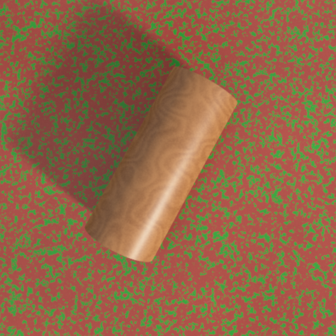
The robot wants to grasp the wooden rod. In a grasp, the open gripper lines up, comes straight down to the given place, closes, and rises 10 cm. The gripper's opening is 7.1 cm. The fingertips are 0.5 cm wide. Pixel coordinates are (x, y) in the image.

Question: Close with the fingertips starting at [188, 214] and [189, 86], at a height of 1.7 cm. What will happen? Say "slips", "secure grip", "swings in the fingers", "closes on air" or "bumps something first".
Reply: bumps something first
